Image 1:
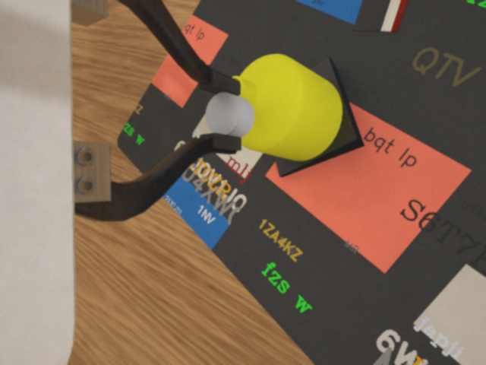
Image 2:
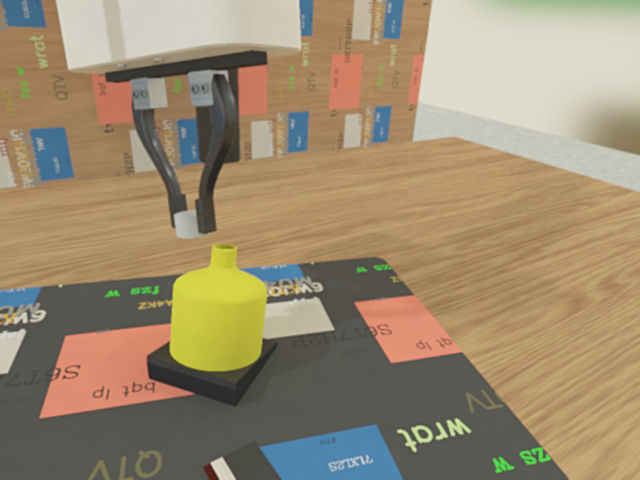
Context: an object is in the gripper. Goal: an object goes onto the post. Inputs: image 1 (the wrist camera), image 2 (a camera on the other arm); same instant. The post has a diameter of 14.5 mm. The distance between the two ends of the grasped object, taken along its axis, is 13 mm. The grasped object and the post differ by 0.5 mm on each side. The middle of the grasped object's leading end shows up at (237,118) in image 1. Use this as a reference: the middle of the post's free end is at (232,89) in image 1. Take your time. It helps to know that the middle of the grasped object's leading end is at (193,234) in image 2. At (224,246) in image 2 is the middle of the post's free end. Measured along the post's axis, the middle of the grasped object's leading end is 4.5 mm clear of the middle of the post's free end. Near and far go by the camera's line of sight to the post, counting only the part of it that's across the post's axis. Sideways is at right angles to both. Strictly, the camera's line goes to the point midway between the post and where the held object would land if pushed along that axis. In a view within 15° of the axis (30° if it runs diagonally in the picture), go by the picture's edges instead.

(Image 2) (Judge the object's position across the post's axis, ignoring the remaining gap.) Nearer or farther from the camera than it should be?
farther
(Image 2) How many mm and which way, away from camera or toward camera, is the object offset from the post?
7.4 mm away from the camera.
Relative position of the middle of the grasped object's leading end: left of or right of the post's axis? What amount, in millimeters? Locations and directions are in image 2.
Left, 18.3 mm
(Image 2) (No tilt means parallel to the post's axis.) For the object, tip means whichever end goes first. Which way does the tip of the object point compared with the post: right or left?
Right
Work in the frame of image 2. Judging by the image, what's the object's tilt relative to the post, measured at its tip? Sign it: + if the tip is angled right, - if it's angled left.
9.9°
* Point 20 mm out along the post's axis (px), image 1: (202,77)
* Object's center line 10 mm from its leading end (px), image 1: (225,115)
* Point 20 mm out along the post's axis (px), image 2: (227,213)
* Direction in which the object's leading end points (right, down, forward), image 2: [0.04, 0.96, 0.28]
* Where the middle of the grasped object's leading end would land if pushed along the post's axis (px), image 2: (193,241)
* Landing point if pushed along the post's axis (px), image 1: (244,120)
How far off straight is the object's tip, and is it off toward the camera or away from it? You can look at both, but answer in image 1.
9.6°, away from the camera
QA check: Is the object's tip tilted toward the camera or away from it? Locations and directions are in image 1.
The tip is tilted 9.6° away from the camera.
